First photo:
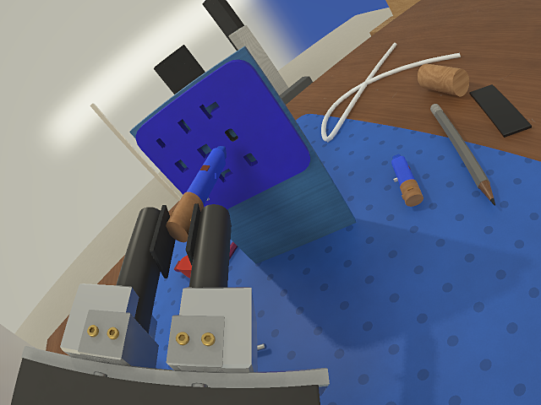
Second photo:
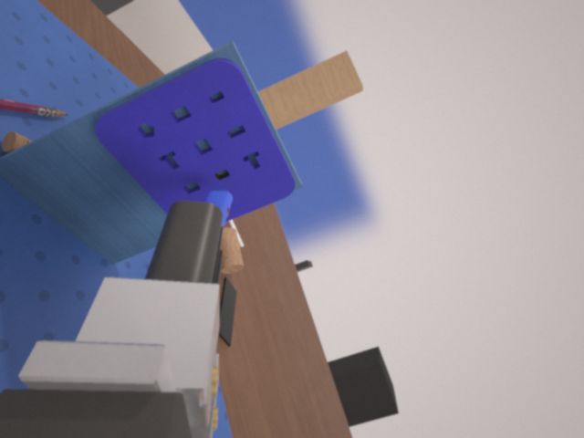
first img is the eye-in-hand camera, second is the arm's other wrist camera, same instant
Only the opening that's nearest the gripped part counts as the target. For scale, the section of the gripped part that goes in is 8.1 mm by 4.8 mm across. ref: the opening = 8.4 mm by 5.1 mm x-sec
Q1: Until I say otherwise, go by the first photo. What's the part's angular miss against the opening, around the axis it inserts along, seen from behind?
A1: 31 degrees clockwise

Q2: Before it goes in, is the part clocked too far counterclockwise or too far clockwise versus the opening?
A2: clockwise

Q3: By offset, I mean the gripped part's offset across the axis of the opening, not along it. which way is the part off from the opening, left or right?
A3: left

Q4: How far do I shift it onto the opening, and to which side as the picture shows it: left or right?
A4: 2 mm to the right

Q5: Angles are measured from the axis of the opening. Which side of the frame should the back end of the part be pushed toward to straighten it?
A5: Right

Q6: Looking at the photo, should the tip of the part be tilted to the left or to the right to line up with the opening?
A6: To the left.

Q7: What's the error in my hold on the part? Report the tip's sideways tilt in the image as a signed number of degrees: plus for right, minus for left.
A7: 9°

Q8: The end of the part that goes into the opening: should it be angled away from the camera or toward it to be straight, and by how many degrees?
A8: Away from the camera, 12°

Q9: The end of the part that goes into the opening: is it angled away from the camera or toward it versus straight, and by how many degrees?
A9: Toward the camera, 12°
